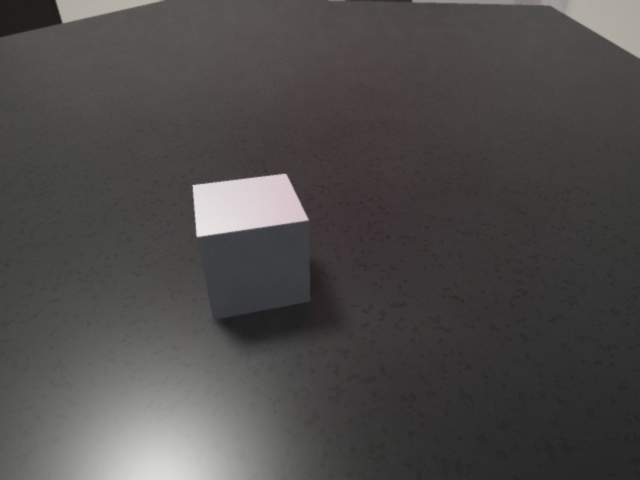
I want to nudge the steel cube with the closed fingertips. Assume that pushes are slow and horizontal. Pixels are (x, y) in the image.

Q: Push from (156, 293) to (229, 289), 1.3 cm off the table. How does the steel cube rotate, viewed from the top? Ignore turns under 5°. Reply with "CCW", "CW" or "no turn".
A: CCW
